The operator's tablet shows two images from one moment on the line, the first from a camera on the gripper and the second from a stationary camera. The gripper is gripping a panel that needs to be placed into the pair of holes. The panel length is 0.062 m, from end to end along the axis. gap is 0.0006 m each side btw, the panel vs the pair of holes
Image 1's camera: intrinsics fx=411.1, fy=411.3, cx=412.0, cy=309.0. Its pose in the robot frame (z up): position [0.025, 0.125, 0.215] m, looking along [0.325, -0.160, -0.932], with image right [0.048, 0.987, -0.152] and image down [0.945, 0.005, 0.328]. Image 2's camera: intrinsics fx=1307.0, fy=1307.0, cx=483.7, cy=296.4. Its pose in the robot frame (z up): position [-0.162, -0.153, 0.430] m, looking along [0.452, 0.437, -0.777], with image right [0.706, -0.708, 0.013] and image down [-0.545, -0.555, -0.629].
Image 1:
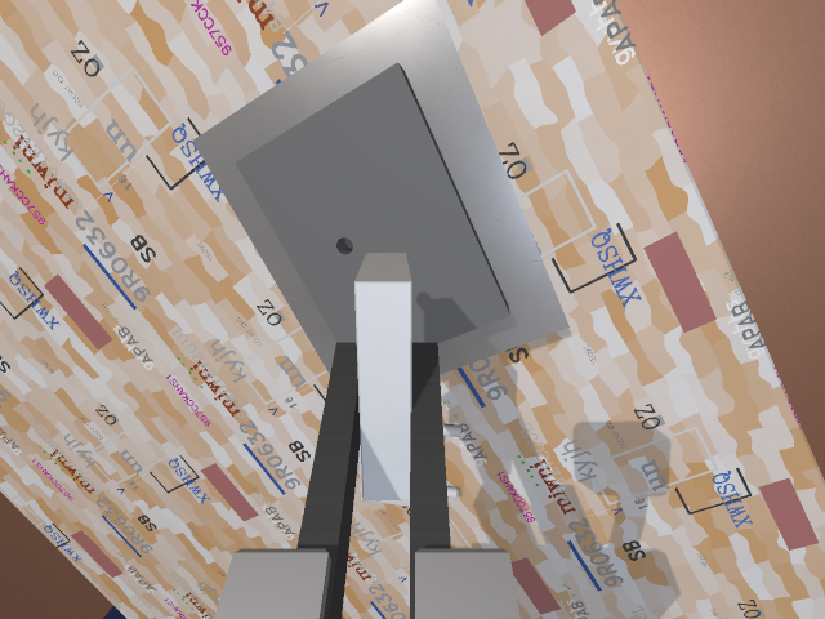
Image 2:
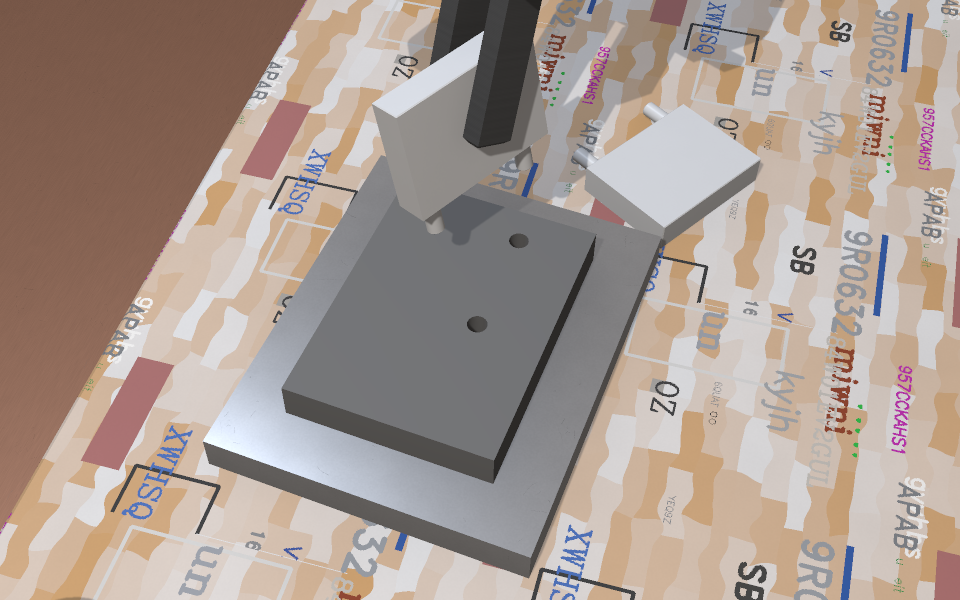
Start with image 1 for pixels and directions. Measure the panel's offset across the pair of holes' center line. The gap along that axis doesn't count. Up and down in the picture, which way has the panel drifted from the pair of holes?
Down

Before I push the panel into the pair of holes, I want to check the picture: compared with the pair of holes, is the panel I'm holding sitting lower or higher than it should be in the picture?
lower
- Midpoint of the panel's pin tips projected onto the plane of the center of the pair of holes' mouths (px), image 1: (401, 301)

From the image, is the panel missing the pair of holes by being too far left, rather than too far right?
No

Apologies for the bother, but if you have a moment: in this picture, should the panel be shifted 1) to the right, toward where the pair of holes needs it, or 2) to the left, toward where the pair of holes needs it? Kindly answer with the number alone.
2
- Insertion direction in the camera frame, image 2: [-0.01, 0.63, 0.78]
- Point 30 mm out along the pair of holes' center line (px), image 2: (500, 230)
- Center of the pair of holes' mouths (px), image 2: (498, 281)

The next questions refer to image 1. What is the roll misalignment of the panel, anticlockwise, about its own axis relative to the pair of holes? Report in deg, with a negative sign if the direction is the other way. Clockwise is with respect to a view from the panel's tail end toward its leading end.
-26.4

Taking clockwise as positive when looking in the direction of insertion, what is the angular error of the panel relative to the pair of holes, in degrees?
26.4°
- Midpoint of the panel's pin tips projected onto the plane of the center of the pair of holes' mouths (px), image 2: (480, 251)
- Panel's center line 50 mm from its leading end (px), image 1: (385, 381)
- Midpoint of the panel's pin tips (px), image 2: (481, 196)
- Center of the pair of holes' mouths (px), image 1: (367, 289)

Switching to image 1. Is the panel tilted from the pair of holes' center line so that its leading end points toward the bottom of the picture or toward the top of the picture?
Down

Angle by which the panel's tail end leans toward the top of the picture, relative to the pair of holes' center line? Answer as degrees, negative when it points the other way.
+3.2
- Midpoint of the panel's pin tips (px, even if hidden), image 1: (387, 326)
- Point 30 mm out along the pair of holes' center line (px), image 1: (349, 310)

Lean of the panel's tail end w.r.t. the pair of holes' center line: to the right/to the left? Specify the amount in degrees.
Right, 11.4°
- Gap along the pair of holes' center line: 32 mm
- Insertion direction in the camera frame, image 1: [0.15, -0.33, 0.93]
